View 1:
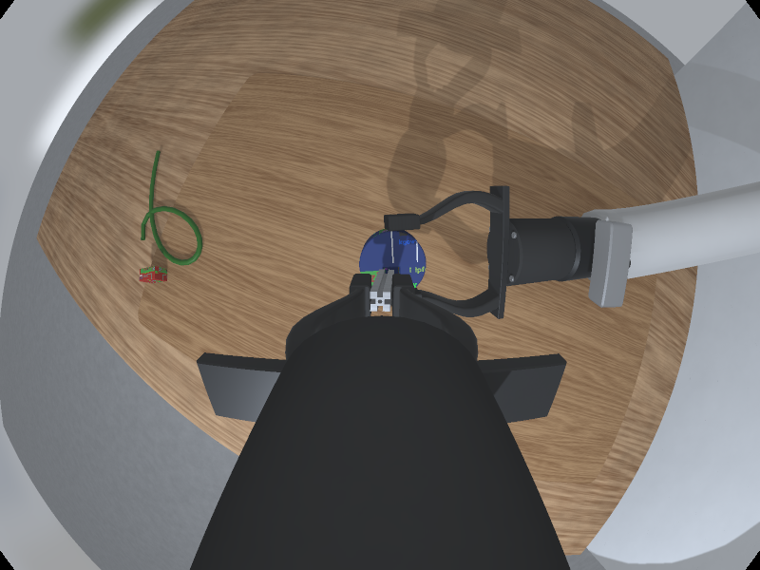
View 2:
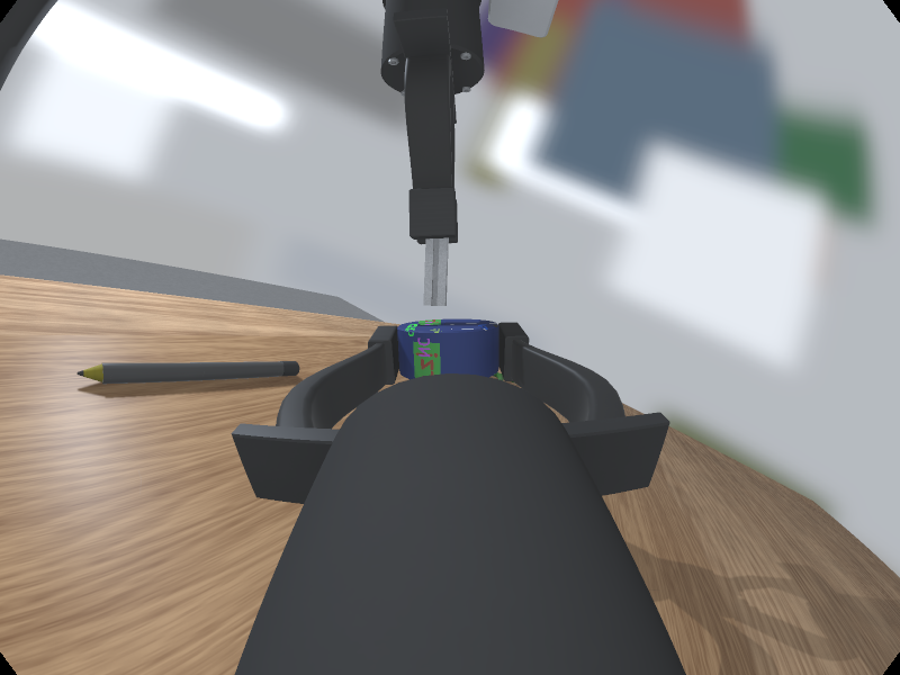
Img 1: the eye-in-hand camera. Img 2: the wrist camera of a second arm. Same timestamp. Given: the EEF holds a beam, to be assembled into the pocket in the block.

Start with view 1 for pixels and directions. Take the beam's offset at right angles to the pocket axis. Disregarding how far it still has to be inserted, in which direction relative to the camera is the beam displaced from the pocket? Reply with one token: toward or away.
toward

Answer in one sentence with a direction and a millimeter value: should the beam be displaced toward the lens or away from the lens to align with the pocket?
It should be displaced 1.8 mm away from the lens.

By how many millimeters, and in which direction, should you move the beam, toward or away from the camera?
1.8 mm away from the camera

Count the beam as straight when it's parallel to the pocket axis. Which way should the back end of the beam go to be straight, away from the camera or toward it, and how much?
Away from the camera, 4 degrees.

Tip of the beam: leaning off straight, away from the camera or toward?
Away

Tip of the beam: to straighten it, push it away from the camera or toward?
Toward

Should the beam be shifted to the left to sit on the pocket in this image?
No

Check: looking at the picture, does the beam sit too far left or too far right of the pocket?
Too far left

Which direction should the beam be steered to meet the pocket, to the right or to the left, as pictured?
It should be steered to the right.

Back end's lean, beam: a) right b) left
b

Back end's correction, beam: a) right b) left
a

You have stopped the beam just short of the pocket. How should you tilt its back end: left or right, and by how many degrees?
Right, 4°
